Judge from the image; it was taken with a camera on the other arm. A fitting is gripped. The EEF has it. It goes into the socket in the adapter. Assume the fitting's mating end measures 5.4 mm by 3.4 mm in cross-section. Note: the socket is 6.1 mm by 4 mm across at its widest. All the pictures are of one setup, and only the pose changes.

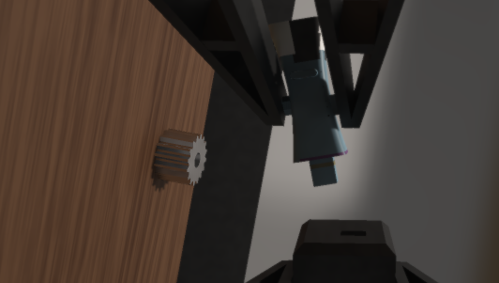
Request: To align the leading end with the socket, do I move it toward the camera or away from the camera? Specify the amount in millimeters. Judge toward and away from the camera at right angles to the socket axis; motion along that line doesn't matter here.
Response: 2 mm away

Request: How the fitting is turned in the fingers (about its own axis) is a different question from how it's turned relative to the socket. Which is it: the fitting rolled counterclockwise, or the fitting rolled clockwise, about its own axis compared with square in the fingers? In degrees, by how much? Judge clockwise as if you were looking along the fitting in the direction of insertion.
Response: 4° counterclockwise

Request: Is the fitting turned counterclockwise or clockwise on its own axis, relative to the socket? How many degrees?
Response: 3° clockwise

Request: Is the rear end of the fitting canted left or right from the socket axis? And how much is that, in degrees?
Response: 11° left
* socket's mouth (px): (353, 233)
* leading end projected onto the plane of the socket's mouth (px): (325, 235)
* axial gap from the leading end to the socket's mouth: 12 mm

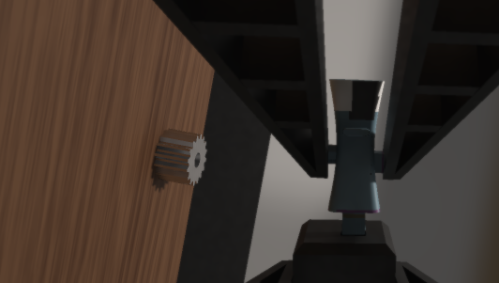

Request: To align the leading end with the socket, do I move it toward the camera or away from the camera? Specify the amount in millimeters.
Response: 0 mm

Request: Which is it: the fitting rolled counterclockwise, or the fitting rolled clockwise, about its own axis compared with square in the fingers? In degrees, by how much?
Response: 0°

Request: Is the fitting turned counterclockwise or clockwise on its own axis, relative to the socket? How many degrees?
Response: 0°

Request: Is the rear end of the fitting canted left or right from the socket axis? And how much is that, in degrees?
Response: 0°
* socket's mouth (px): (353, 233)
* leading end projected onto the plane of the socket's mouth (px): (353, 233)
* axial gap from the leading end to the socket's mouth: 0 mm

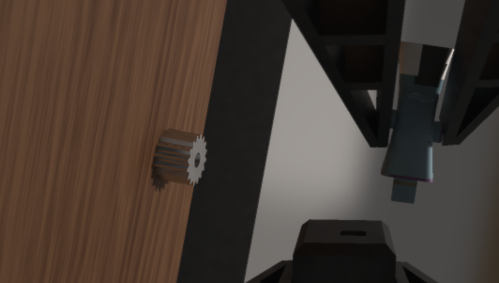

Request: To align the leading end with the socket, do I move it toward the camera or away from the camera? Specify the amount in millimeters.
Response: 1 mm toward

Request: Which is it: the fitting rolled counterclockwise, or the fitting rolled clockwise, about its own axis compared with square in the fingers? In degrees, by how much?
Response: 3° clockwise

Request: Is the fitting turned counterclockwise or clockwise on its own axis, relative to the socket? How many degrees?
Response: 3° clockwise

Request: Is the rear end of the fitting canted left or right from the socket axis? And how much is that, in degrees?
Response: 6° right
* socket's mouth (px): (353, 233)
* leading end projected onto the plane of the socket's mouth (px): (400, 234)
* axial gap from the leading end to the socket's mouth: 8 mm

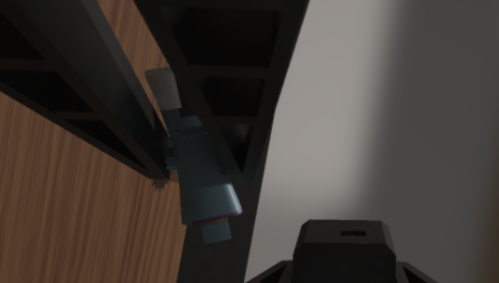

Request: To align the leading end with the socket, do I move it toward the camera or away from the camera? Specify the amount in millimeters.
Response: 10 mm away

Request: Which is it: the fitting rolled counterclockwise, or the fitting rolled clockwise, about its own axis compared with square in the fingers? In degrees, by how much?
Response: 18° counterclockwise

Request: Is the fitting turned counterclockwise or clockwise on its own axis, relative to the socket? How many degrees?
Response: 17° counterclockwise

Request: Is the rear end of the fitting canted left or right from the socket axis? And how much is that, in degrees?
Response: 9° left
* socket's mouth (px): (353, 233)
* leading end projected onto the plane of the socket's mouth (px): (217, 248)
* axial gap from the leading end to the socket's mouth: 2 mm

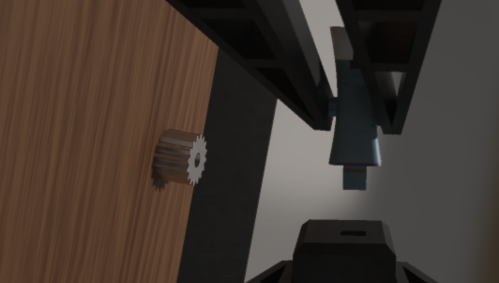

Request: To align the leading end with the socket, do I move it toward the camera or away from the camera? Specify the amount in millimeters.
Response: 0 mm

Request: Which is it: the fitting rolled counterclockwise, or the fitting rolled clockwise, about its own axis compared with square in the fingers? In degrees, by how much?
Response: 15° counterclockwise

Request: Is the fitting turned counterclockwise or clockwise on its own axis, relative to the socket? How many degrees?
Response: 0°

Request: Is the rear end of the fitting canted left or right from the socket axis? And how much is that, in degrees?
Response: 0°
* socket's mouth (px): (353, 233)
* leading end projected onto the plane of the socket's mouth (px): (353, 233)
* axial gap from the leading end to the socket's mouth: 11 mm

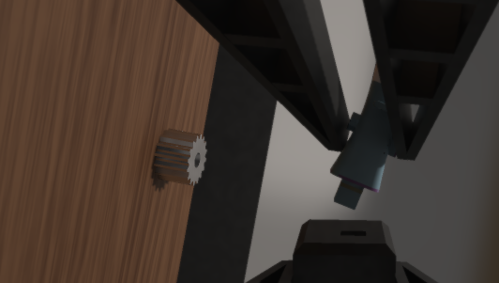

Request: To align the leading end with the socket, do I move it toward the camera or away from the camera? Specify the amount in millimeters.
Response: 0 mm

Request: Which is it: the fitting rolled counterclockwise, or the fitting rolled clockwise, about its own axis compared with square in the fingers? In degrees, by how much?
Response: 16° counterclockwise

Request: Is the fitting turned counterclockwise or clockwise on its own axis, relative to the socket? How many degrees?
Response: 0°

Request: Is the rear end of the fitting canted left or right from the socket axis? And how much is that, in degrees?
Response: 21° right
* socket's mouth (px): (353, 233)
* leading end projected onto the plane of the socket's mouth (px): (343, 232)
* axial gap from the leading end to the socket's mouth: 7 mm

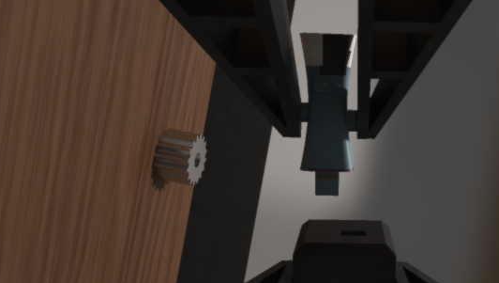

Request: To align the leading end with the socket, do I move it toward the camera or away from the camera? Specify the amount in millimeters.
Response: 0 mm

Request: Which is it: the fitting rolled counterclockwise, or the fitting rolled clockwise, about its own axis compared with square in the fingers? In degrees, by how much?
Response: 0°

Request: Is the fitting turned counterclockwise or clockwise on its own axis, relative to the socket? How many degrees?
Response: 1° clockwise

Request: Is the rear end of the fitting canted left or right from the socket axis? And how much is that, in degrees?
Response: 0°
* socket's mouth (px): (353, 233)
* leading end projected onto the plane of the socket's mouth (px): (327, 233)
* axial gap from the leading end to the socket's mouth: 9 mm

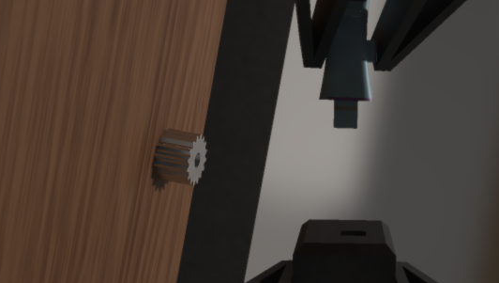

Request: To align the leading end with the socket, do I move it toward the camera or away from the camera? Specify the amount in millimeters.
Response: 2 mm toward

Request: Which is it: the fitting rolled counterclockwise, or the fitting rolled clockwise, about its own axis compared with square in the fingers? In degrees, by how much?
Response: 17° clockwise

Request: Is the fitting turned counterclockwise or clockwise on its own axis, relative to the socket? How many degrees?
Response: 1° counterclockwise

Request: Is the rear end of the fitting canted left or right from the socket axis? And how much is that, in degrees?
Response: 0°
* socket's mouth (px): (353, 233)
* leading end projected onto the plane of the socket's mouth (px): (343, 231)
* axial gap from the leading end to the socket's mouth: 25 mm
